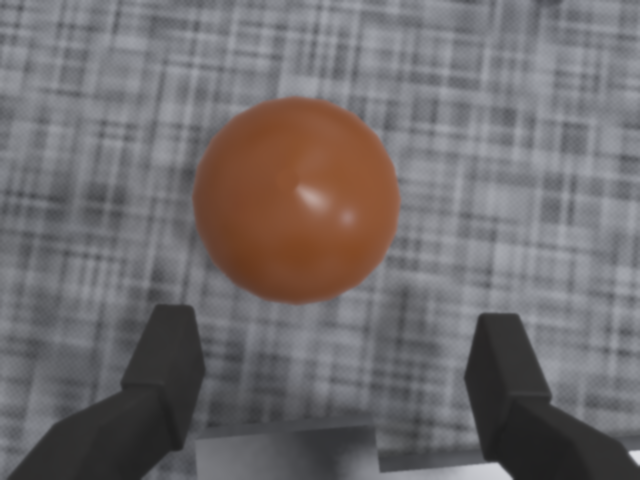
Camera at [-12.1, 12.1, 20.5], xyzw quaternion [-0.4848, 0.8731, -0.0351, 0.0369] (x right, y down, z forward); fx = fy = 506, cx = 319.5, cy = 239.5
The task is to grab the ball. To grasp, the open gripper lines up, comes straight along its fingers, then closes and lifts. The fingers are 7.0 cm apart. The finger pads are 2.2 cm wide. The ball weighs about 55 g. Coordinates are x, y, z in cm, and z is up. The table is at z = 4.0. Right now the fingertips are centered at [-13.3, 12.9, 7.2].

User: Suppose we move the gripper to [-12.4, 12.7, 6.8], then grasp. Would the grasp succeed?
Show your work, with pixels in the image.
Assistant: Open fingertips: [192, 308] and [452, 315]
Their height above the table: 2.8 cm
Way in: clear.
The fingers overlap it by 0.6 cm from their tips.
They only catch its edge, so the first finger pushes it aside.
Answer: No.

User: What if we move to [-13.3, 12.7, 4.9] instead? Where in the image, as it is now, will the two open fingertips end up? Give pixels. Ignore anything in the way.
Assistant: [223, 330] and [454, 336]

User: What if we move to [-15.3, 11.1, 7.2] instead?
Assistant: [298, 371] and [572, 379]

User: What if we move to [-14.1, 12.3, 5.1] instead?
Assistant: [247, 344] and [481, 351]

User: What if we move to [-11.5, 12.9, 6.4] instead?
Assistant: [173, 283] and [424, 289]

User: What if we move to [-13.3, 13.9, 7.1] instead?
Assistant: [166, 361] and [434, 369]

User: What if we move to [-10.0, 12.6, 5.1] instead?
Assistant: [171, 235] and [399, 240]

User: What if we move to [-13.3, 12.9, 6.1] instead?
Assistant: [211, 335] and [459, 342]
